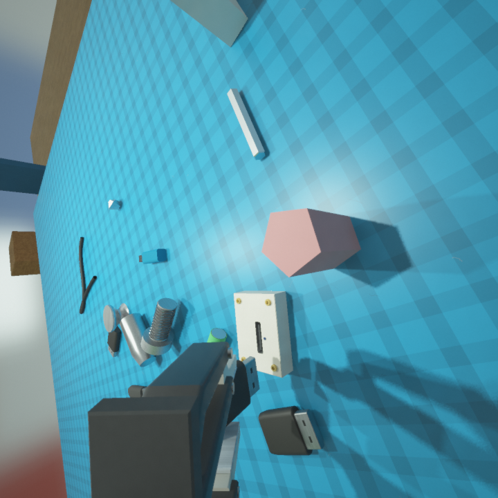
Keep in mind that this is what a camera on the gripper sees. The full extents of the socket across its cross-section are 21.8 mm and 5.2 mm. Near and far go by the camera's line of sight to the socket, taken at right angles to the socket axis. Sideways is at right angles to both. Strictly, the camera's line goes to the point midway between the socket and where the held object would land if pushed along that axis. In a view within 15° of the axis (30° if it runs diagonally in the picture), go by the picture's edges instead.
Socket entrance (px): [259, 337]
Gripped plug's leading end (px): [254, 372]
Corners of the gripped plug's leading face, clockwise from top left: [249, 355], [255, 357], [260, 389], [254, 387]
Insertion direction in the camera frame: [0.66, -0.02, 0.75]
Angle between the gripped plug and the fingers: 38°
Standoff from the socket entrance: 14.0 mm
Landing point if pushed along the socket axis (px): [268, 364]
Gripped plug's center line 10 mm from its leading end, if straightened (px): [243, 378]
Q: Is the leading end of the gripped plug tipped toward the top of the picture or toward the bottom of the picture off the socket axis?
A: Up
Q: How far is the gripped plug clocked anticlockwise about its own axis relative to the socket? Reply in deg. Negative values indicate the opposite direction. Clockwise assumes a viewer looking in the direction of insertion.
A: -3
